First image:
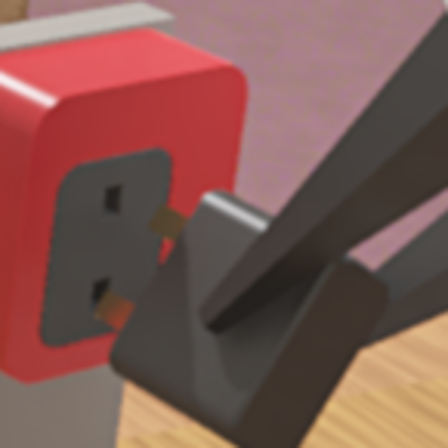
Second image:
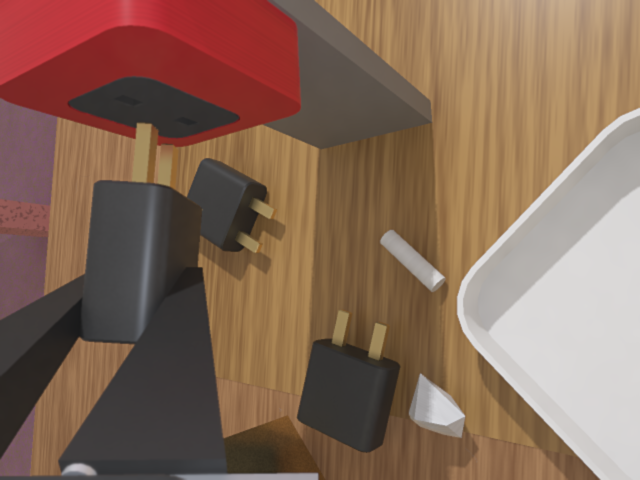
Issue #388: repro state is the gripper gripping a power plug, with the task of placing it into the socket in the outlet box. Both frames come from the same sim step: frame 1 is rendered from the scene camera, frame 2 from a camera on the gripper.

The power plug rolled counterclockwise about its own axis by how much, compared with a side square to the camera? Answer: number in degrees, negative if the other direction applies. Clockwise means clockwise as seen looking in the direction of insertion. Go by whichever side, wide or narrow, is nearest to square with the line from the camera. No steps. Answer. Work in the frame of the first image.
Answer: -3
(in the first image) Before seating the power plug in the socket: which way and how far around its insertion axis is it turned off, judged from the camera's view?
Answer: clockwise 33°
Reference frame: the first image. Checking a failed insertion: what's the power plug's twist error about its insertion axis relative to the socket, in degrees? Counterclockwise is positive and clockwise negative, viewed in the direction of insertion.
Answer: -33°
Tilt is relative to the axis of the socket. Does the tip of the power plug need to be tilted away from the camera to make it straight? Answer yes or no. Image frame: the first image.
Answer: no
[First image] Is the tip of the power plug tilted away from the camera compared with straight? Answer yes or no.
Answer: yes
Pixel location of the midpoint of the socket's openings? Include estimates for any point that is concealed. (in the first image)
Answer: [106, 248]
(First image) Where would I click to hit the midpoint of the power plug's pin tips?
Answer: [131, 261]
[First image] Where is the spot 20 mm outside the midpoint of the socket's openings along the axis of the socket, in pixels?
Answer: [170, 281]
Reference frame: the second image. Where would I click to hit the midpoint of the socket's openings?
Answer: [158, 112]
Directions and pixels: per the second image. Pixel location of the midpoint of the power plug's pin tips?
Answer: [159, 136]
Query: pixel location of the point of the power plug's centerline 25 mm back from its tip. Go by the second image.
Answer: [152, 216]
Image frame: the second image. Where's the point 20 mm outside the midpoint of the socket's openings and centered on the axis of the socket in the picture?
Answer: [159, 175]
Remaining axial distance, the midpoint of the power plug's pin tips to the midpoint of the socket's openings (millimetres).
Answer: 8 mm
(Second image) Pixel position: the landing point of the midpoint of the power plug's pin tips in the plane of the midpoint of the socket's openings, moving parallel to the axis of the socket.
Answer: [159, 112]
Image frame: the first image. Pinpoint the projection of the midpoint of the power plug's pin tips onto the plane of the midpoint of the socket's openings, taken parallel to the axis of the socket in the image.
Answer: [107, 249]
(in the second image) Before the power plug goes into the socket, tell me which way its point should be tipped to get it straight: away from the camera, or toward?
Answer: Away
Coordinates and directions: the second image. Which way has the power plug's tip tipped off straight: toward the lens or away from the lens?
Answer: Toward the lens, by 4°.
